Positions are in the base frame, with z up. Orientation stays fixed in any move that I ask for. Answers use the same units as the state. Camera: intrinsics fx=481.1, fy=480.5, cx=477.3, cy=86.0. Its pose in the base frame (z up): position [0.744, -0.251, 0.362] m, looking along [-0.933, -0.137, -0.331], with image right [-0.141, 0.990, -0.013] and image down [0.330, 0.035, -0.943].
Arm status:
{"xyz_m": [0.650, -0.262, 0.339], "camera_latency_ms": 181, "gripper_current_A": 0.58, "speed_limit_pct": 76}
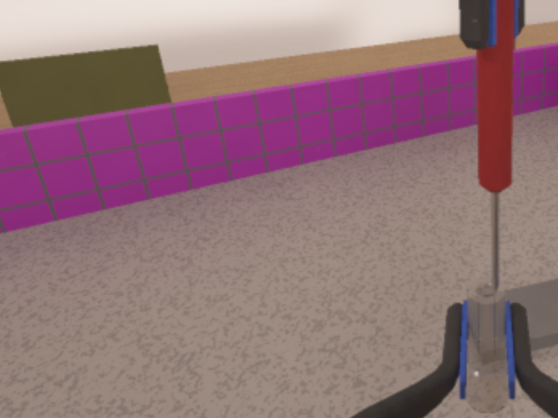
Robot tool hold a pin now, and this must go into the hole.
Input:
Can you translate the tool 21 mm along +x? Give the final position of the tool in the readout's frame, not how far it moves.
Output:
[0.671, -0.262, 0.339]

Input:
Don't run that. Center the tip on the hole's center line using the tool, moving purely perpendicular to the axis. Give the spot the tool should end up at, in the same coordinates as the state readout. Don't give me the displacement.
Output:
[0.647, -0.265, 0.339]
